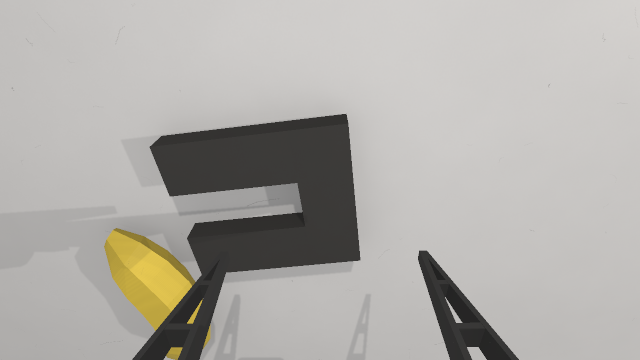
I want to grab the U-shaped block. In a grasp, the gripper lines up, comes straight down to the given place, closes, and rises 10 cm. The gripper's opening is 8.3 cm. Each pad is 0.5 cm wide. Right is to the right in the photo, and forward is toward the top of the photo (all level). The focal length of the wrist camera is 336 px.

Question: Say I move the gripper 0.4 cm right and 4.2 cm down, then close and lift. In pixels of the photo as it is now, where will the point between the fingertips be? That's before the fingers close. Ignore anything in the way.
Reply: (330, 202)

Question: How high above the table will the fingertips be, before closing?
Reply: 0.9 cm

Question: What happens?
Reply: It's held firmly, and lifts cleanly.

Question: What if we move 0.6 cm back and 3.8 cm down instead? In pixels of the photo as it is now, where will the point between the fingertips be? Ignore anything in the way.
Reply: (323, 215)

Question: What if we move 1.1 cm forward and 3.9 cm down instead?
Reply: (323, 187)
